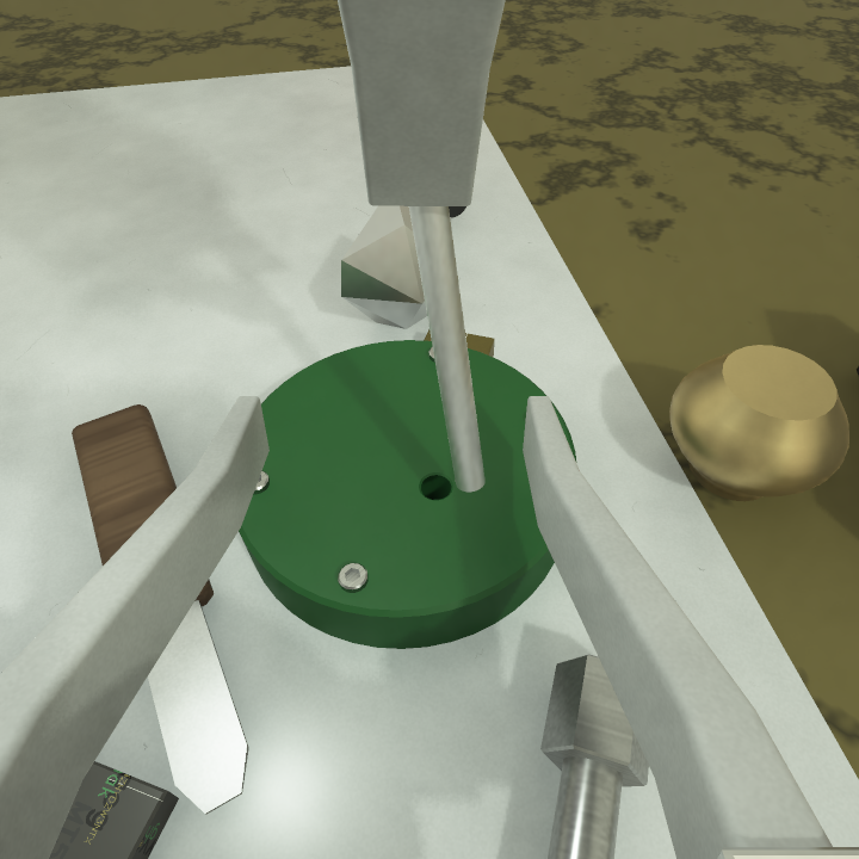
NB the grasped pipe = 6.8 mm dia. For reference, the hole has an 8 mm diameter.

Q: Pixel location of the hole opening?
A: [436, 486]

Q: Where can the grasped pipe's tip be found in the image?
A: [470, 482]

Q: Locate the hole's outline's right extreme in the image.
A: [451, 486]

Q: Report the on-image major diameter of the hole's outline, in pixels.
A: 30 px

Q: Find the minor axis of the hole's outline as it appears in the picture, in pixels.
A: 25 px

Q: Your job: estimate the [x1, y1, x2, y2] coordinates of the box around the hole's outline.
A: [420, 474, 451, 498]

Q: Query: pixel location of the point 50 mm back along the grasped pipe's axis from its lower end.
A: [439, 279]

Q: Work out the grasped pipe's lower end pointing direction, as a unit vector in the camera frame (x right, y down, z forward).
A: [0.15, 0.80, 0.58]

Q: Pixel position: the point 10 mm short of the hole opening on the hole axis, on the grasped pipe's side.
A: [435, 462]

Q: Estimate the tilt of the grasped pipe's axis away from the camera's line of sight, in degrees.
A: 49.1 degrees

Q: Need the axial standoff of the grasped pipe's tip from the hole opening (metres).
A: 0.0159 m

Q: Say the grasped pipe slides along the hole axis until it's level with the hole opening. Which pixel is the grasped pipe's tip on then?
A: [468, 519]

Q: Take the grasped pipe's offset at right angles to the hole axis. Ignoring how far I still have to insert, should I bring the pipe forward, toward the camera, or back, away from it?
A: I should bring it back.

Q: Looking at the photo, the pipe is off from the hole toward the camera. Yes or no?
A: Yes

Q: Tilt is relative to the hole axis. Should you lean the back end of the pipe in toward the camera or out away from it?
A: toward

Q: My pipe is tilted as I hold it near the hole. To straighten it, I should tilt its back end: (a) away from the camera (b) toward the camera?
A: b

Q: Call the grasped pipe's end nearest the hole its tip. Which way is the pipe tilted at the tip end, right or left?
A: Right

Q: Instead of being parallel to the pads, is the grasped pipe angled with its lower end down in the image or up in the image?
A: down

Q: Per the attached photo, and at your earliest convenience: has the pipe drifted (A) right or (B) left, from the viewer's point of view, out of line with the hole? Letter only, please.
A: A
